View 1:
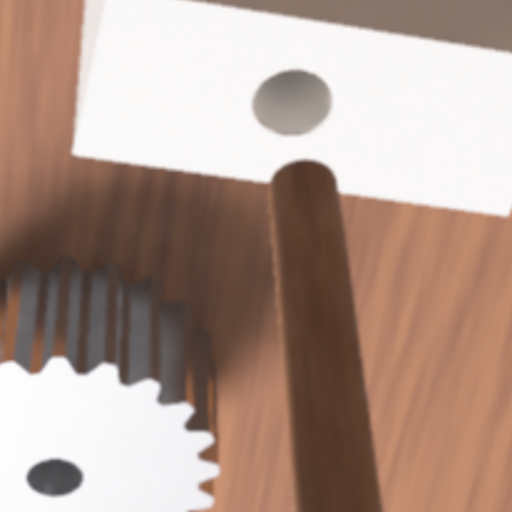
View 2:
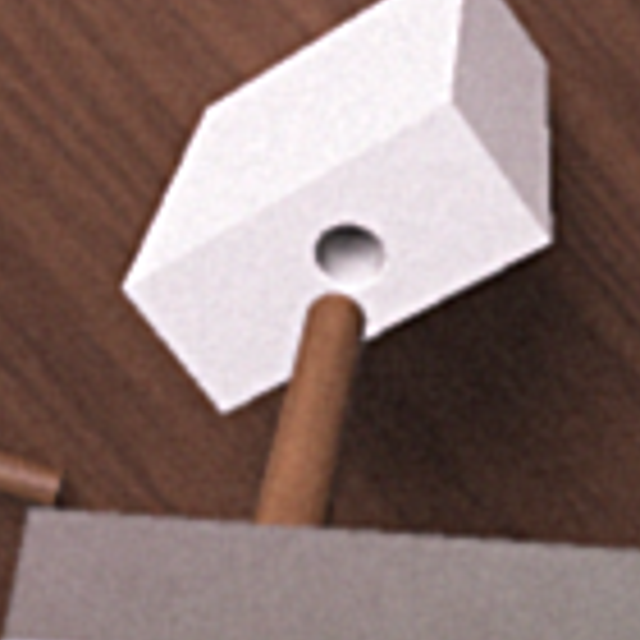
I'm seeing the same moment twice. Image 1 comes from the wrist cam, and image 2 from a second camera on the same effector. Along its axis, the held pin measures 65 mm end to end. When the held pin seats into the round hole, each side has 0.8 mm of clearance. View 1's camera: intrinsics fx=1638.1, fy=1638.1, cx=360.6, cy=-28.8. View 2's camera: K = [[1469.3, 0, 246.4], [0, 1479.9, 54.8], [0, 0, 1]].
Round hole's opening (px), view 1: [293, 103]
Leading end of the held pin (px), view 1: [303, 185]
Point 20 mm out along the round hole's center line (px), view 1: [308, 238]
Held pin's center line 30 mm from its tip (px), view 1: [330, 436]
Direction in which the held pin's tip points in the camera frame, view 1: [-0.10, -0.53, 0.84]
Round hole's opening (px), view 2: [350, 256]
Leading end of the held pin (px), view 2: [336, 319]
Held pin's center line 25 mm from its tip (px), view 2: [302, 472]
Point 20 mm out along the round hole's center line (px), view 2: [328, 358]
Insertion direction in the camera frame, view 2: [0.17, -0.38, 0.91]
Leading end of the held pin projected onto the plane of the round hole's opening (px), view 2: [349, 257]
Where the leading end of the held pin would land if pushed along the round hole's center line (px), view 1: [294, 102]
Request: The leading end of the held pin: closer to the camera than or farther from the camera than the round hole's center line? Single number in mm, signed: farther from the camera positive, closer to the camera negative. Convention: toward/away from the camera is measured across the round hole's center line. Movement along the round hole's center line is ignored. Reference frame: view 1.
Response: 0.0
